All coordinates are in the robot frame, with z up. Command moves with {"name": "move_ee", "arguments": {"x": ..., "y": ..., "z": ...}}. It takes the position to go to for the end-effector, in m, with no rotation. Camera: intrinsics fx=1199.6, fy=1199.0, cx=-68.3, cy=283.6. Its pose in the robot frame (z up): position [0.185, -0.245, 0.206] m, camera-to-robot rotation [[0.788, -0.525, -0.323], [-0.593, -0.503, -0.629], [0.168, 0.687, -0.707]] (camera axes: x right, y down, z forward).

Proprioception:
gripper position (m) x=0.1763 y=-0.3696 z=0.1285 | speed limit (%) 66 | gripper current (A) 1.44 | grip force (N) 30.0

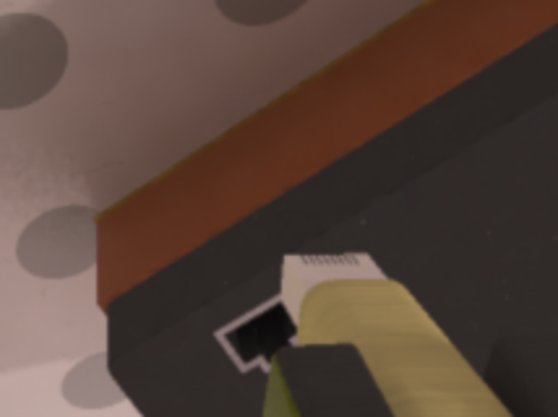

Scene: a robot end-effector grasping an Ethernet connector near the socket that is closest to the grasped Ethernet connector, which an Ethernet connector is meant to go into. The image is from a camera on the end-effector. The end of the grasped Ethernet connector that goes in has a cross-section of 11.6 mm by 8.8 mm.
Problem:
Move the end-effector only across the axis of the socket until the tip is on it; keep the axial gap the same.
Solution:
{"name": "move_ee", "arguments": {"x": 0.1610, "y": -0.3839, "z": 0.1360}}
